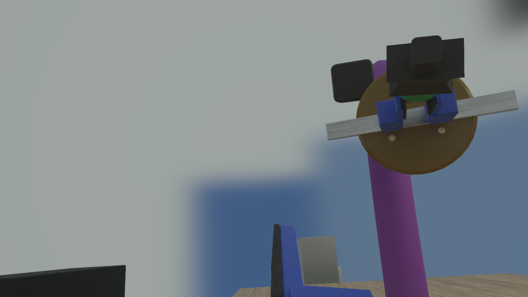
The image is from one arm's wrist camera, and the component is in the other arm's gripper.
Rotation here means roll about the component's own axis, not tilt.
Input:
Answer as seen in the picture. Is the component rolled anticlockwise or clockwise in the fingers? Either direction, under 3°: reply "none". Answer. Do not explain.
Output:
clockwise
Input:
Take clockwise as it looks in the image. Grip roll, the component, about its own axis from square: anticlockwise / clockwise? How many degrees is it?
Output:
8° clockwise
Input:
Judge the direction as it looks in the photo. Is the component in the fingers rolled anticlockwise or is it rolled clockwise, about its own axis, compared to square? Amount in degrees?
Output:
8° clockwise
